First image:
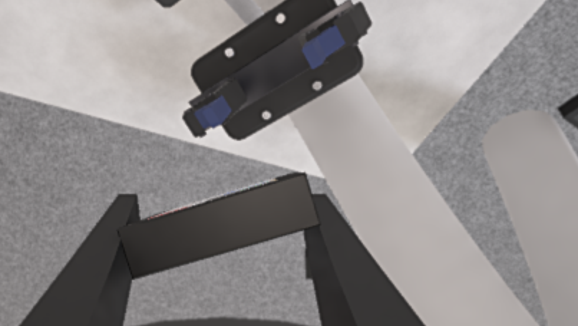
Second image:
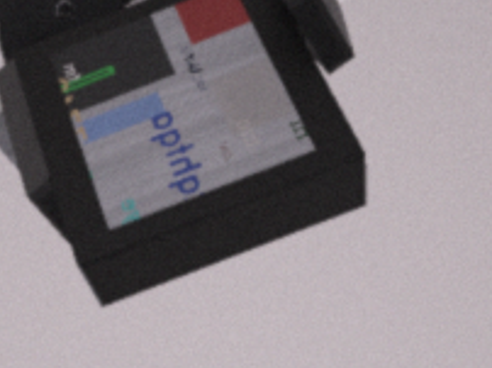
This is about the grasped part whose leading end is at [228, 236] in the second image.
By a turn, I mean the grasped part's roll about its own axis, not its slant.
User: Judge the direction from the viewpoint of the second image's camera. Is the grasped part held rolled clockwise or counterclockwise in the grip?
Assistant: Clockwise
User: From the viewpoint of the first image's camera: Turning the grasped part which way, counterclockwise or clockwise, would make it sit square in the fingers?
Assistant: Clockwise
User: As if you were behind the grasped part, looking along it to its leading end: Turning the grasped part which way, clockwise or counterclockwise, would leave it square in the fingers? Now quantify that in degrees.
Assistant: Clockwise, 17°
